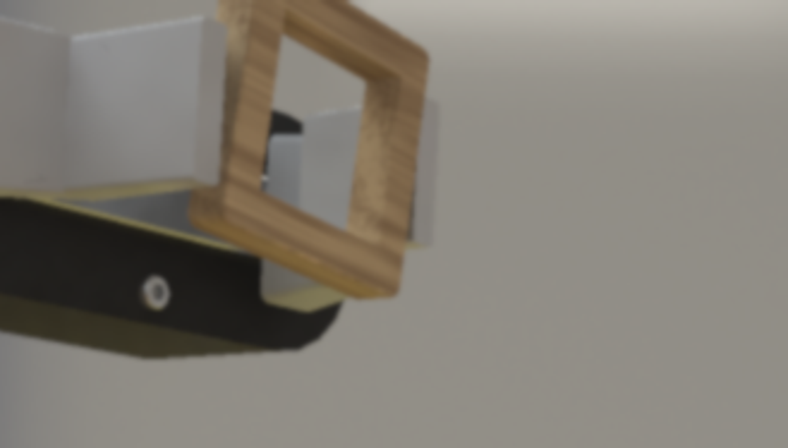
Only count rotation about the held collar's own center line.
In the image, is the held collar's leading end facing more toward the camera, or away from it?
toward

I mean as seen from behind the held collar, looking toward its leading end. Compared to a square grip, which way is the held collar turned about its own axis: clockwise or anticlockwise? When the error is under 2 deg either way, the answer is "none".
anticlockwise

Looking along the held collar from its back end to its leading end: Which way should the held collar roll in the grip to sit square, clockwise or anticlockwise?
clockwise

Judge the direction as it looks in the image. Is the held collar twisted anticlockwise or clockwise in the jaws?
clockwise

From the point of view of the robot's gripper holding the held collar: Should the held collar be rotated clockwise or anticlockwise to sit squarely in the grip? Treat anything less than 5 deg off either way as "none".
clockwise
